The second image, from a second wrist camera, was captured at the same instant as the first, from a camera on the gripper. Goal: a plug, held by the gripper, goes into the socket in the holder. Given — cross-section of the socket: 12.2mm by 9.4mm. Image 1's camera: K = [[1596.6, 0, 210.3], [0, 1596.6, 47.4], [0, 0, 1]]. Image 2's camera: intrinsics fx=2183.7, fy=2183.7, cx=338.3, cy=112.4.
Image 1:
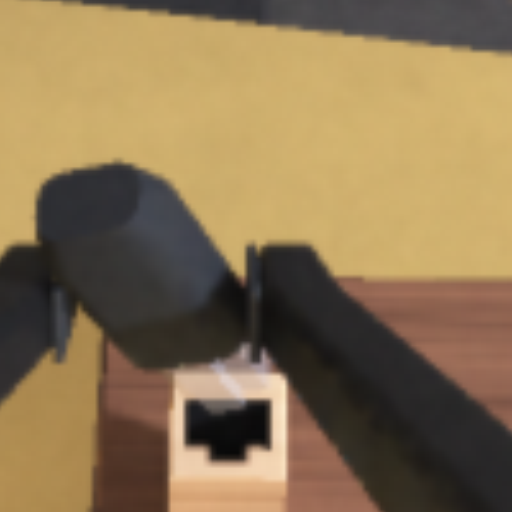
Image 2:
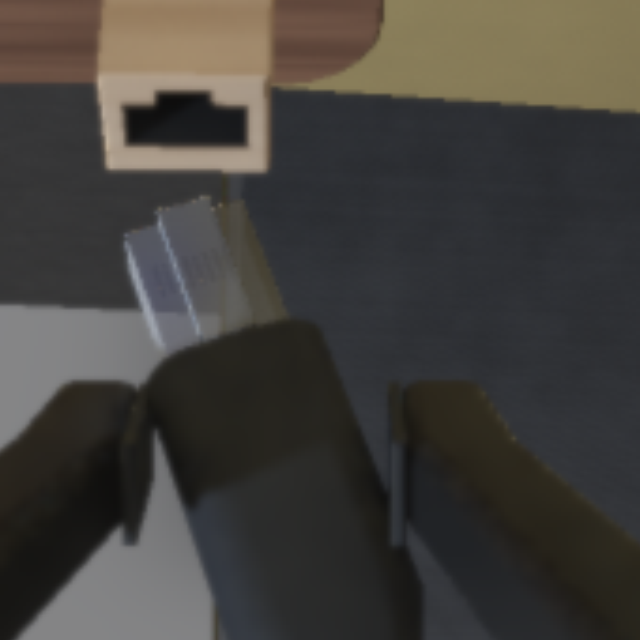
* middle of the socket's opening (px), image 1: (228, 423)
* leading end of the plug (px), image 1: (226, 372)
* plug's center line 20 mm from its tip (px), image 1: (174, 308)
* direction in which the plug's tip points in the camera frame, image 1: [0.33, 0.55, 0.77]
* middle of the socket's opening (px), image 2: (185, 126)
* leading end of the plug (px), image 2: (185, 233)
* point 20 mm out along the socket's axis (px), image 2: (176, 302)
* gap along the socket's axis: 10.6 mm
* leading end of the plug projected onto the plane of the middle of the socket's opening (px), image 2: (189, 143)
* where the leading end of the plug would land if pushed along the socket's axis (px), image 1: (226, 403)

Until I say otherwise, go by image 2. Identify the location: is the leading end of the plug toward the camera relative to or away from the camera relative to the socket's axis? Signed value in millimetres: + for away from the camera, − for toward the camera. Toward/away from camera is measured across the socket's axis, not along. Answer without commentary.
2.8

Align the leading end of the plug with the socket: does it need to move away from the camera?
no
